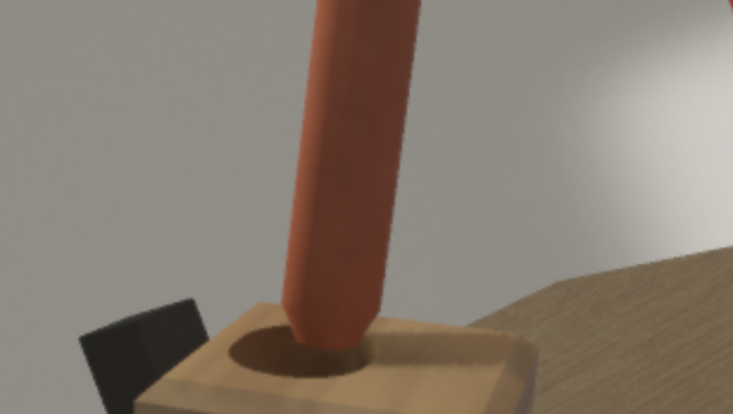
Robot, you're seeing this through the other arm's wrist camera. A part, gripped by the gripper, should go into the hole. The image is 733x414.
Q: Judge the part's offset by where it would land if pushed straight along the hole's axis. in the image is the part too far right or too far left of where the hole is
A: too far right
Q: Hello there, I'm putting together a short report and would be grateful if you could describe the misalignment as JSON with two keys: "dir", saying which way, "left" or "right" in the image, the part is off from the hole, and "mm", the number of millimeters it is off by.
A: {"dir": "right", "mm": 2}
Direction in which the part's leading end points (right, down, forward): [-0.11, 0.98, 0.15]
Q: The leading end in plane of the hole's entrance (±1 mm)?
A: Yes
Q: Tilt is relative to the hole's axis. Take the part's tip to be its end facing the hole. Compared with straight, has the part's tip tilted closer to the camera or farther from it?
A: Closer to the camera.
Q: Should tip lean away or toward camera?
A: away
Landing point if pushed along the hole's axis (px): (326, 348)
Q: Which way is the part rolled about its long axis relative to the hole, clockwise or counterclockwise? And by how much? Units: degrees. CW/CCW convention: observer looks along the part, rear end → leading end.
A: 16° clockwise
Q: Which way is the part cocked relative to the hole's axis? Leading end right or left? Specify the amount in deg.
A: 5° left
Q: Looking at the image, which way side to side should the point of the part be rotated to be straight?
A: Right
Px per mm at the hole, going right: 9.6
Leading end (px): (326, 342)
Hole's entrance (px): (303, 349)
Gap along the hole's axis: 1 mm
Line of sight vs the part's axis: 79°
